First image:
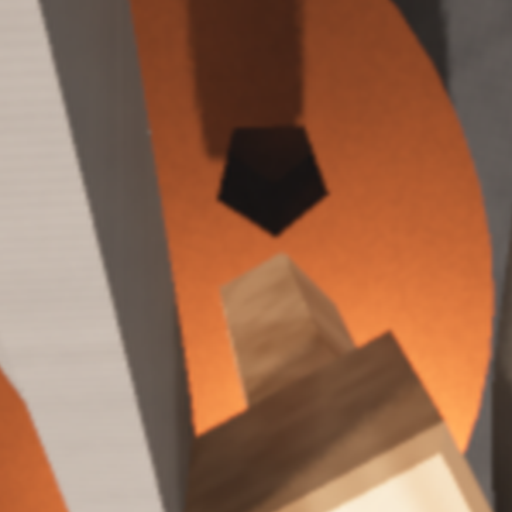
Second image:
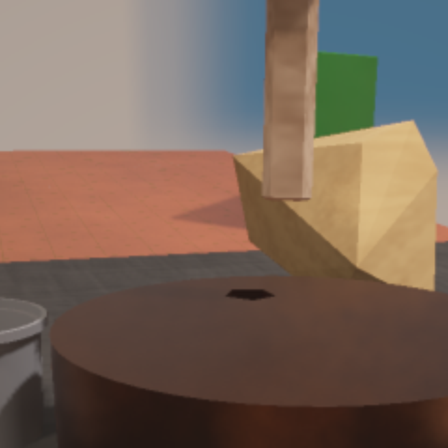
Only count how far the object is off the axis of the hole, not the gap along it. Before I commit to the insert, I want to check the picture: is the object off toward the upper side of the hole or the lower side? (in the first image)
It's off toward the lower side in the picture.
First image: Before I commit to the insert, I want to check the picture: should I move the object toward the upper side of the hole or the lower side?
Move it toward the upper side in the picture.
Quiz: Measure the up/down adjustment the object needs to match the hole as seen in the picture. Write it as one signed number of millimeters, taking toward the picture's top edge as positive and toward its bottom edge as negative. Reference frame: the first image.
+7.4 mm
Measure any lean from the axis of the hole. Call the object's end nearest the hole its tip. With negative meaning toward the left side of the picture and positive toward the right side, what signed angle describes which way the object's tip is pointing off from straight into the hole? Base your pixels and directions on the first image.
-5°
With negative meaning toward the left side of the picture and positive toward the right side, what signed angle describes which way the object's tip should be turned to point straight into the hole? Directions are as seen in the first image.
+5°
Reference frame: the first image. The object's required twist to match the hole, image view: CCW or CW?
CW
